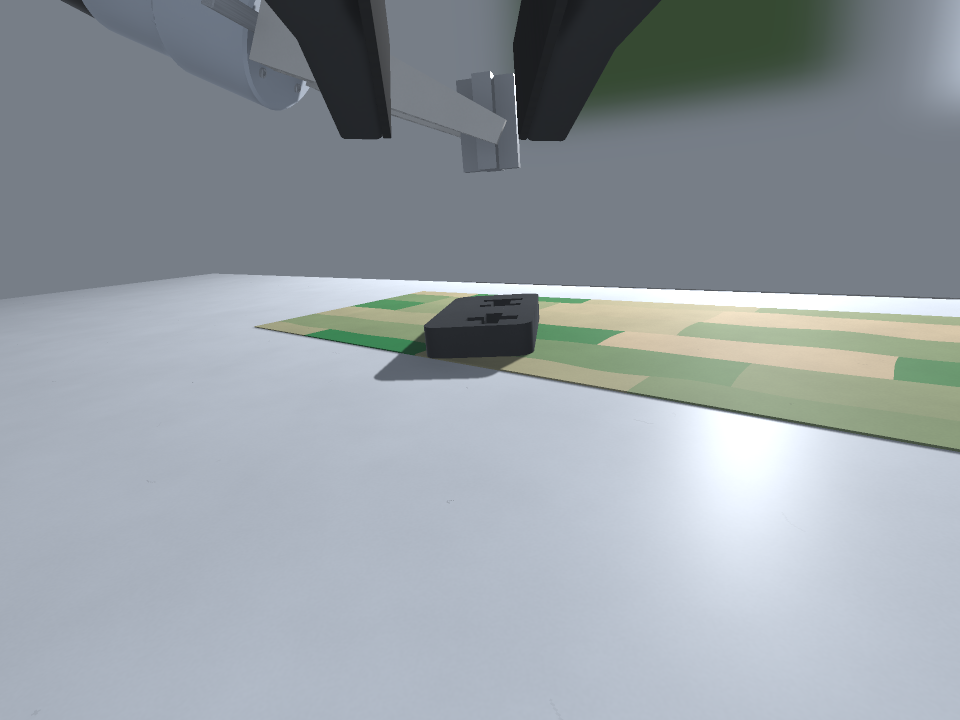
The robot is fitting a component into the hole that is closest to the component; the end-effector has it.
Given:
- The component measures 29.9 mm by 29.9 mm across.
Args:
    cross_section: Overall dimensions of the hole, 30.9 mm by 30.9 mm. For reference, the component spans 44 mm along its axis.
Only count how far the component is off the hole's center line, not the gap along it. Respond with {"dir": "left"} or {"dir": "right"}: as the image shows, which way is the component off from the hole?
{"dir": "right"}

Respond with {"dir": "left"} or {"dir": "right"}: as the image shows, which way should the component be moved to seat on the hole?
{"dir": "left"}

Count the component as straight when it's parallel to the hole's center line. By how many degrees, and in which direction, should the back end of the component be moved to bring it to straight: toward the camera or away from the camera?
2.2°, away from the camera
